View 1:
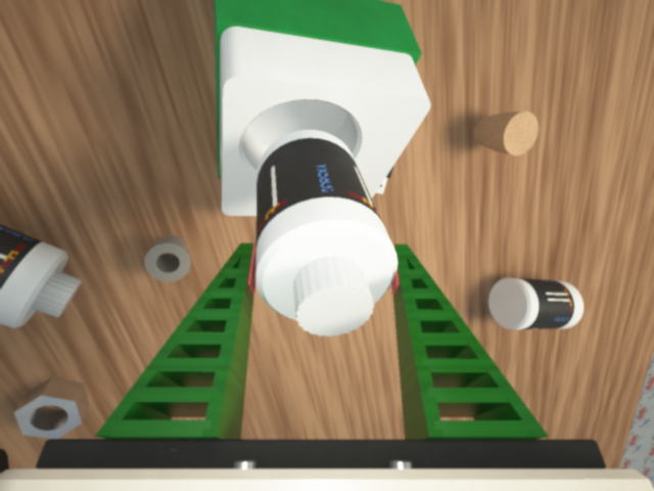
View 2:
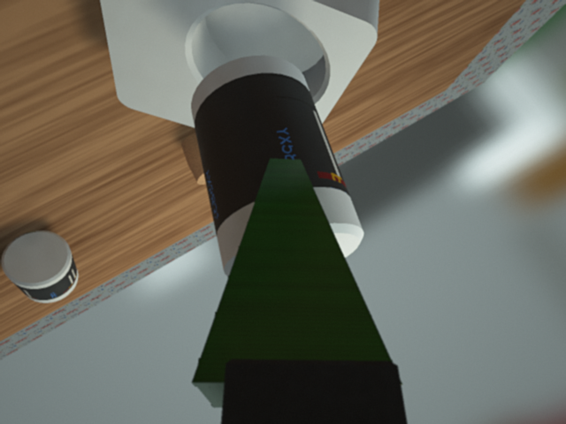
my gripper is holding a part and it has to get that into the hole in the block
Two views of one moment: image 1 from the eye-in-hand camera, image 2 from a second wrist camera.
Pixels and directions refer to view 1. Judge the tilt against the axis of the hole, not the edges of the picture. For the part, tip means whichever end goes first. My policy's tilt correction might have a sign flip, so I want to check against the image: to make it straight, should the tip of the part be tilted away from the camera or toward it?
The tip should be tilted toward the camera.

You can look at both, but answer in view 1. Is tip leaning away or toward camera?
away

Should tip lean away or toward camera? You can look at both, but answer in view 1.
toward
